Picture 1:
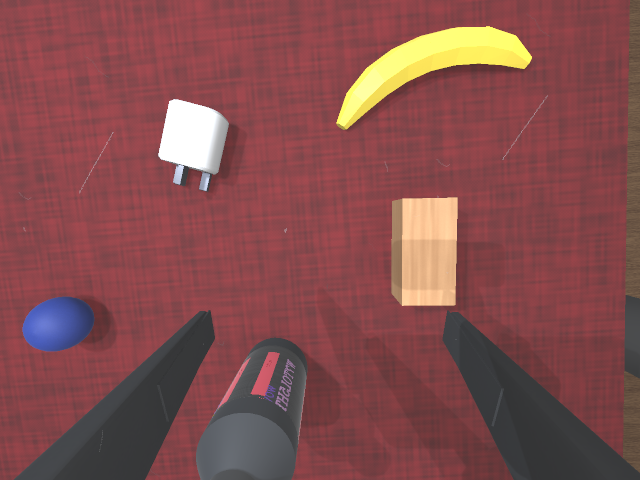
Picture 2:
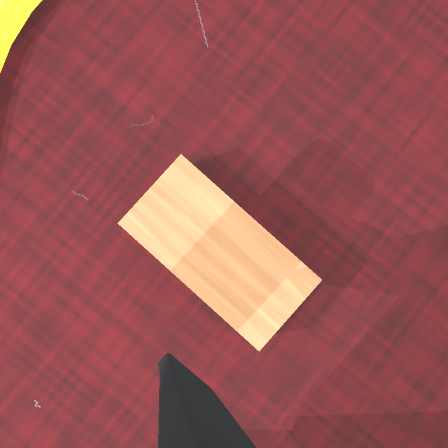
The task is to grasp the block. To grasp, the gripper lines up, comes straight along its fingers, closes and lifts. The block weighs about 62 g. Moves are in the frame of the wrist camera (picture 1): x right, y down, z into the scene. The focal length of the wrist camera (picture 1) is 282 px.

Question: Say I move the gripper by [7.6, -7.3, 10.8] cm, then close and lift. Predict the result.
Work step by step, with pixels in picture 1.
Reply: Open fingertips: [363, 189] and [481, 188]
Their height above the table: 1.7 cm
Way in: clear.
The fingers overlap it by 1.9 cm from their tips.
Width at the pads: 3.8 cm
Once gripped, the pads press on it head-on.
Weight: about 62 g
Center of mass: [421, 249]
The pads can hold that.
Answer: It's held firmly, and lifts cleanly.

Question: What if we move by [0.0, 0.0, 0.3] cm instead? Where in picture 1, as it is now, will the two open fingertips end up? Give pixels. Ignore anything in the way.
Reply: [215, 322] and [441, 323]

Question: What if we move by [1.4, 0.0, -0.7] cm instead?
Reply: [242, 329] and [490, 331]

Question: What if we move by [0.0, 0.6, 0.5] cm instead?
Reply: [217, 335] and [439, 336]
